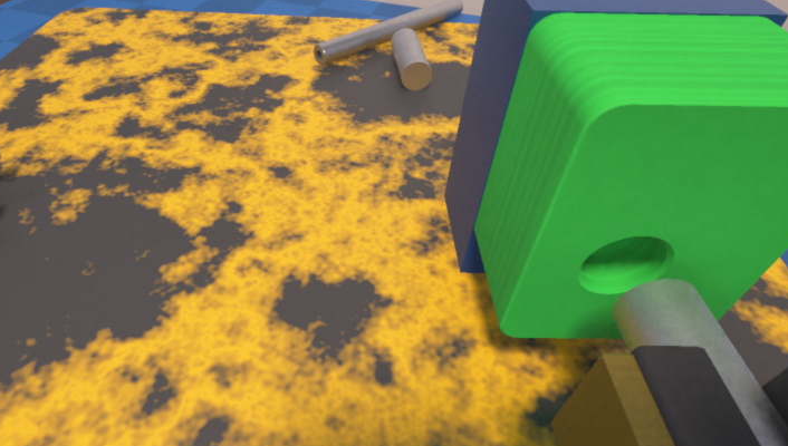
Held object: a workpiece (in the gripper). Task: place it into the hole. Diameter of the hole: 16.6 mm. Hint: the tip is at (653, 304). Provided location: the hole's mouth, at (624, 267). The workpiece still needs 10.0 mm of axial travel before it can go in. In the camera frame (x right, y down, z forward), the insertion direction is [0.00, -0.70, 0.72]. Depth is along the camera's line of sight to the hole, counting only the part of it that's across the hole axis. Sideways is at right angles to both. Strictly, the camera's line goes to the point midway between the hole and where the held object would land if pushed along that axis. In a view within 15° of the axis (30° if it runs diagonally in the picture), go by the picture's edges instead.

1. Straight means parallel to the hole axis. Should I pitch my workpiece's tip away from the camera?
No.

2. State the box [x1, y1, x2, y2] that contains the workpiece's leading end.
[611, 278, 696, 328]

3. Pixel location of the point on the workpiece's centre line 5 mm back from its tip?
(665, 326)

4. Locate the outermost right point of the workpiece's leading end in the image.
(696, 290)

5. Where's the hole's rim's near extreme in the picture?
(612, 245)

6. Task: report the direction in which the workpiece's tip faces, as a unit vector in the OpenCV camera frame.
[0.03, -0.66, 0.75]

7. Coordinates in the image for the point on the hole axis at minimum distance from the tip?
(646, 307)

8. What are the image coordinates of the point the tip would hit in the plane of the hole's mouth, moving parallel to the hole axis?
(631, 264)

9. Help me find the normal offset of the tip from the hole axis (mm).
1.3

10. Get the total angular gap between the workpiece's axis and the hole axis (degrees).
3
